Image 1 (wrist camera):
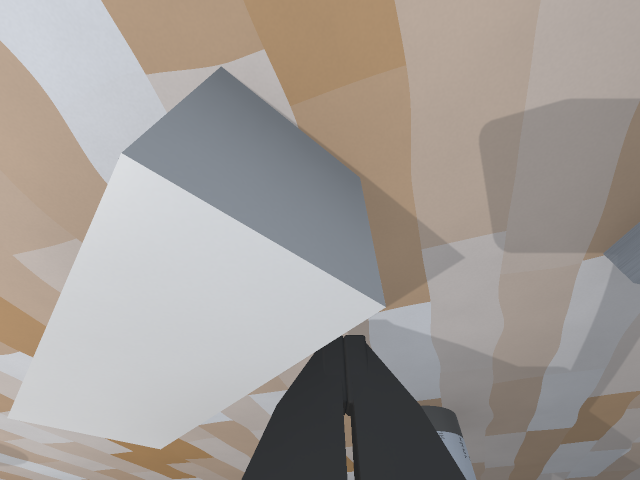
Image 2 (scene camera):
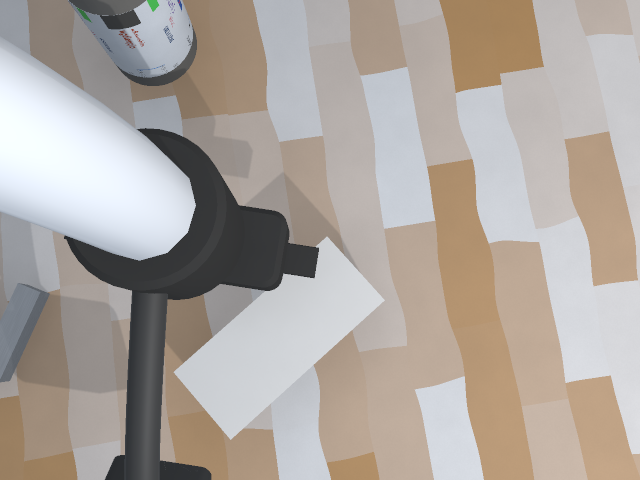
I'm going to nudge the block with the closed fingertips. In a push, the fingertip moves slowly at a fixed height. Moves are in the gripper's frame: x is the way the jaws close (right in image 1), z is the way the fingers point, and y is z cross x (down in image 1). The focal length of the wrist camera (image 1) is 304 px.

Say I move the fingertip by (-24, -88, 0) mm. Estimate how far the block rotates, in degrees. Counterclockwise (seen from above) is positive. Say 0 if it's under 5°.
41

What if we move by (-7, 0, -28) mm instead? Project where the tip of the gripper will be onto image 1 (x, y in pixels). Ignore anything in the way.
(325, 418)

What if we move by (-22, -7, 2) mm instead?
(288, 329)

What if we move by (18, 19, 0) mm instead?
(381, 365)

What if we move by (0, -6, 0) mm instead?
(343, 334)
